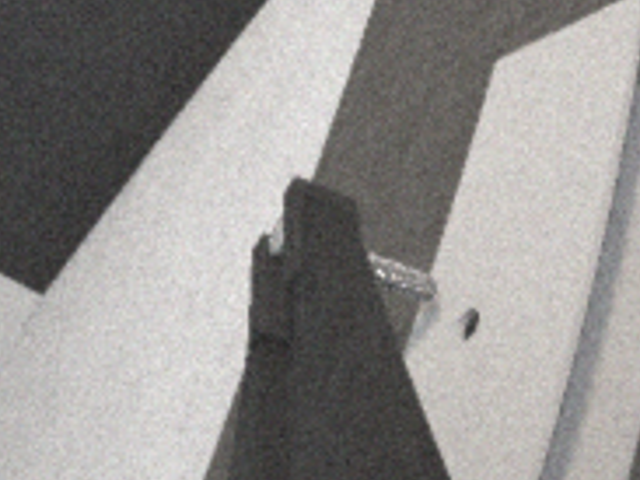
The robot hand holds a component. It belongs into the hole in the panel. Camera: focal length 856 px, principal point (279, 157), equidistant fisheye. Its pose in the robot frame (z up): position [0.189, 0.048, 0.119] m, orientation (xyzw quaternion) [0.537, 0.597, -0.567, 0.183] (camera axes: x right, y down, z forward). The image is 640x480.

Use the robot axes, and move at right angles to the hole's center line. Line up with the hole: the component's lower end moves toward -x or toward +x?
+x
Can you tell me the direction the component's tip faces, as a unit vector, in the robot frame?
[-0.09, 0.13, -0.99]
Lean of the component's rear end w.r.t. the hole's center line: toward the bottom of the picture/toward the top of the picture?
Down
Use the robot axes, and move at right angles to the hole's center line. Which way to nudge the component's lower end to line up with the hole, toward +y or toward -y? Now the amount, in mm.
+y, 11 mm
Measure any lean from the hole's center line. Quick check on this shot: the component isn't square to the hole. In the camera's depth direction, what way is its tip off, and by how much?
Toward the camera, 4.9°
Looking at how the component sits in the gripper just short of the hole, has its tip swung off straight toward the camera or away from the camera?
Its tip has swung 4.9° toward the camera.
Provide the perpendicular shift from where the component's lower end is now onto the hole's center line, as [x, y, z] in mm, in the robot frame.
[7.0, 10.8, 0.0]
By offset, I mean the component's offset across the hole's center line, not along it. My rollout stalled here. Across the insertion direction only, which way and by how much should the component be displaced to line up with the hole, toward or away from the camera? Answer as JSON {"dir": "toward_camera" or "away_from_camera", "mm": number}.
{"dir": "toward_camera", "mm": 13}
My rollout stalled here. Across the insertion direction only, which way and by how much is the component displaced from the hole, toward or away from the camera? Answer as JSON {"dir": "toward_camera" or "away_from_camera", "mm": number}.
{"dir": "away_from_camera", "mm": 13}
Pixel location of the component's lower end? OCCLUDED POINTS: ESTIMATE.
(432, 291)
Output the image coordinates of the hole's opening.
(466, 325)
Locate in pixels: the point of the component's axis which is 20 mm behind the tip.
(349, 259)
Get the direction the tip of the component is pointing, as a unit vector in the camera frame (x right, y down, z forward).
[0.90, 0.37, 0.21]
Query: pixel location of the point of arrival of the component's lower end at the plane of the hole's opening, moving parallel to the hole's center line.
(445, 298)
